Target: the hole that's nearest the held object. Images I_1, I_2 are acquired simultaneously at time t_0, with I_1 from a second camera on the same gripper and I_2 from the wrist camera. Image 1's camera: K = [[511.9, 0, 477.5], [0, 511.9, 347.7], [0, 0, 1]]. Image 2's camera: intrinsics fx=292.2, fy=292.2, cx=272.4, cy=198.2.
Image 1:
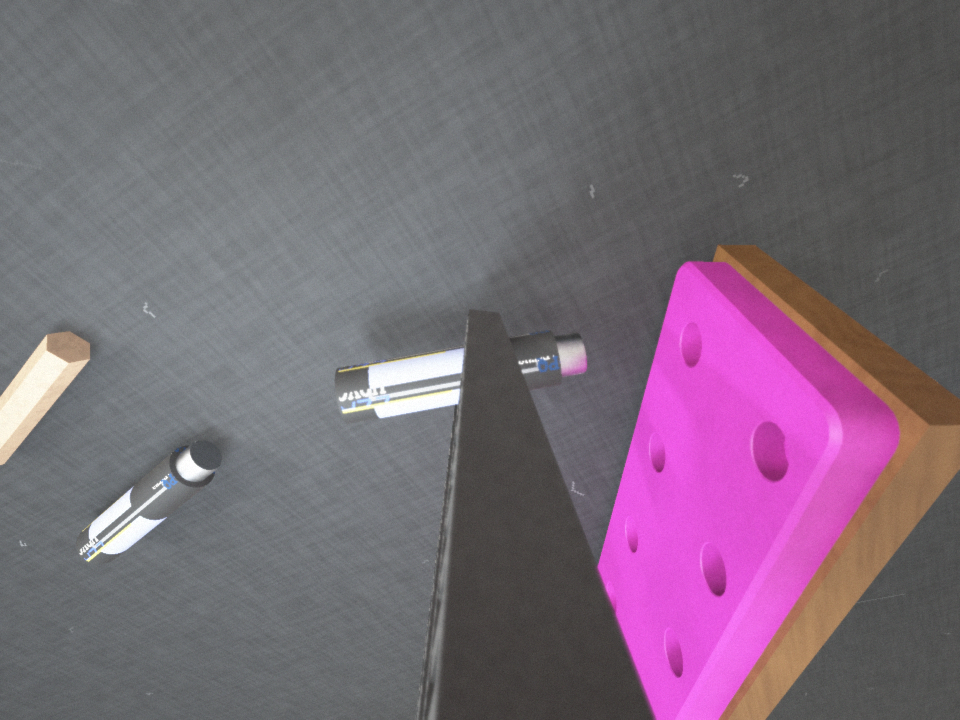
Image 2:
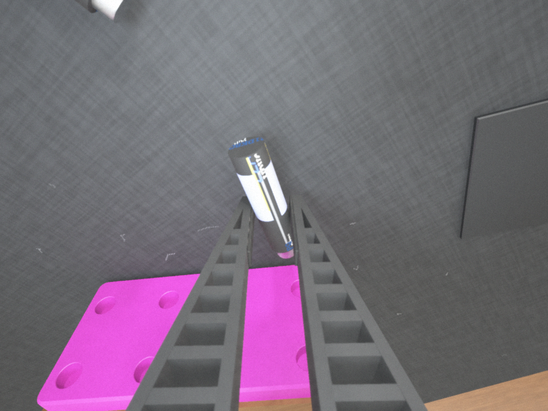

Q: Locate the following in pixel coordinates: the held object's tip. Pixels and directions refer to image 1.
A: (581, 352)
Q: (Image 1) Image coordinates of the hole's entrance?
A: (690, 344)
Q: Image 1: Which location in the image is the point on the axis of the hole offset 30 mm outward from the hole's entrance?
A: (577, 344)
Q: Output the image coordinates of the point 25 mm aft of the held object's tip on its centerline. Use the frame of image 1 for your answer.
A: (489, 369)
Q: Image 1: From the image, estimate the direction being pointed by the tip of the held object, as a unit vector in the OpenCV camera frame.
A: [0.98, -0.18, 0.02]
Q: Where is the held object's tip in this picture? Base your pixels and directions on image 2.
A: (287, 250)
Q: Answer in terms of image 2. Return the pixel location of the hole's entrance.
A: (300, 287)
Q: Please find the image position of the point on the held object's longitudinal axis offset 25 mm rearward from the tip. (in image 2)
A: (274, 217)
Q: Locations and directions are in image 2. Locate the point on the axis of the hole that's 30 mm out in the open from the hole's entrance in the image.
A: (297, 250)
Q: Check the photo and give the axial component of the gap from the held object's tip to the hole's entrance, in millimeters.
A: 27.4
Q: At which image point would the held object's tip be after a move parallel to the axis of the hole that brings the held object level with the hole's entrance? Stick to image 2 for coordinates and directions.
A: (291, 283)
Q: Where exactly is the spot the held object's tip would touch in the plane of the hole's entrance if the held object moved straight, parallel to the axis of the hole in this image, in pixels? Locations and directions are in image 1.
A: (680, 352)
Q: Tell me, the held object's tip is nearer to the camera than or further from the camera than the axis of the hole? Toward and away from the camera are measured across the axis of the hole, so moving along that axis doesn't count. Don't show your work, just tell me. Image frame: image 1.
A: further
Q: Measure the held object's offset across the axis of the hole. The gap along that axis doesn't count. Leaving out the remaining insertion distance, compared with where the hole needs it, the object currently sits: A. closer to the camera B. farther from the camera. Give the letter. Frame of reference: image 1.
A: B
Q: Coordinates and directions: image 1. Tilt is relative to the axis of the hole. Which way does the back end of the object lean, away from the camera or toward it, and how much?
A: Away from the camera, 2.3 degrees.
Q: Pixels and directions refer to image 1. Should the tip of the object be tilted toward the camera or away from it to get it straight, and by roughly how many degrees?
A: Away from the camera, 2.3°
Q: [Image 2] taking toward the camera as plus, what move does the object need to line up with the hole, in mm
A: +3.7 mm
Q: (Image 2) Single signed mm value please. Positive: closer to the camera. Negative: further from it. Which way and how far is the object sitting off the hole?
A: -3.7
